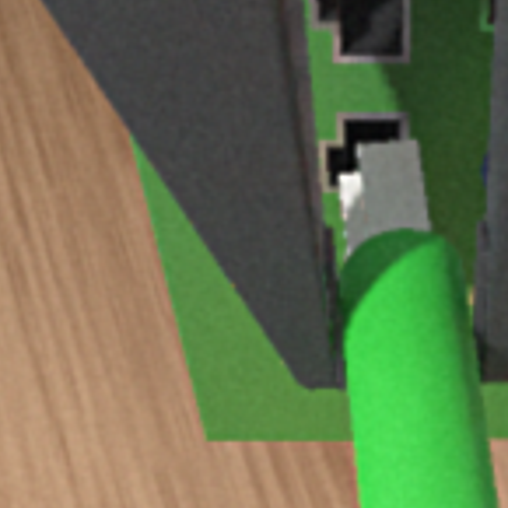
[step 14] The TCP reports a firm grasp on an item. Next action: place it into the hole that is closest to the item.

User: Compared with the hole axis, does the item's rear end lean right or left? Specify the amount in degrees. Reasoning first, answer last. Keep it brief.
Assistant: Tip at (389, 189)
30 mm back along its center line: (414, 395)
If it were straight, that would be at (392, 395)
The difference has a component of 22.4 px right
At about 9.43 px/mm, that's 22.4 / 9.43 = 2.4 mm
Its rear end leans asin(2.4 / 30) = 5° that way, so its tip points left
Answer: 5 deg right
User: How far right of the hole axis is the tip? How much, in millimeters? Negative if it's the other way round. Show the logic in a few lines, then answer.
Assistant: Tip at (389, 189), hole at (372, 167)
Gap along the axis ≈ 7.0 mm
Pushed straight in, it lands at (388, 147)
Its miss has a component of 15.6 px right
Scale that way ≈ 8.35 px/mm
Offset = 15.6 / 8.35 = 1.9 mm
Answer: 1.9
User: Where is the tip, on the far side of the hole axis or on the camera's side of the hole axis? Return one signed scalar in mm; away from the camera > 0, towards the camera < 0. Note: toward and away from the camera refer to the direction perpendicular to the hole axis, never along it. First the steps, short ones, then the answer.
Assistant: Tip at (389, 189), hole at (372, 167)
Gap along the axis ≈ 7.0 mm
Pushed straight in, it lands at (388, 147)
Its miss has a component of 19.9 px towards the camera
Scale that way ≈ 8.06 px/mm
Offset = 19.9 / 8.06 = 2.5 mm
Answer: -2.5
